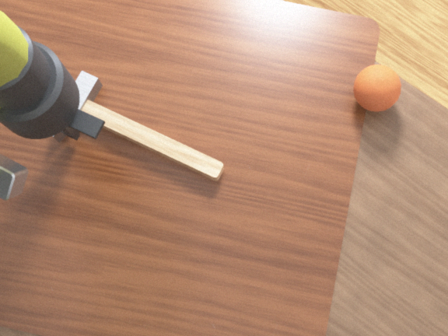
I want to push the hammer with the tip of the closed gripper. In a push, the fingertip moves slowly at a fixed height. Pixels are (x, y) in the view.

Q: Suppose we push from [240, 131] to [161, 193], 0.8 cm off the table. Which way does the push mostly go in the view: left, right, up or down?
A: left

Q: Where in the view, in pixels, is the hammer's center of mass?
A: [87, 107]

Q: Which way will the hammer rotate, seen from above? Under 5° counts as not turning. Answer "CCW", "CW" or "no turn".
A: CW
